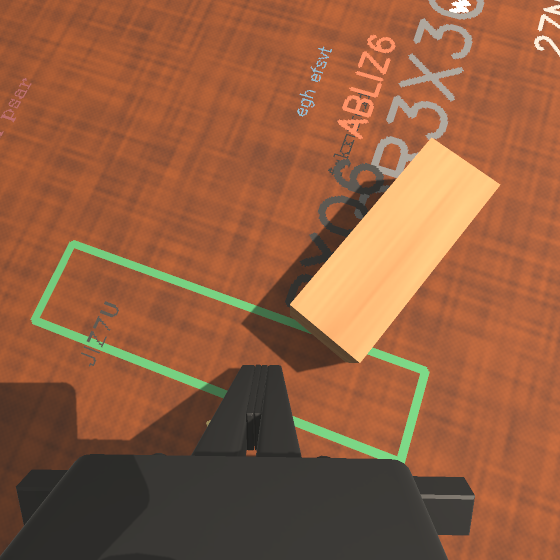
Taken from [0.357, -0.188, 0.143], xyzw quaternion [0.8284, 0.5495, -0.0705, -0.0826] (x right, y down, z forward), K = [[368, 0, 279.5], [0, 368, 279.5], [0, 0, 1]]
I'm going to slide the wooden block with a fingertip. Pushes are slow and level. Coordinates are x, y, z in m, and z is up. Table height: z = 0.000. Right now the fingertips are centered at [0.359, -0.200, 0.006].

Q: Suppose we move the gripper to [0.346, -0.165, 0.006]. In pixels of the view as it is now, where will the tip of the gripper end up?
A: [333, 308]

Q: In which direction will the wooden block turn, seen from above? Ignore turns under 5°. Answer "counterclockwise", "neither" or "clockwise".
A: neither
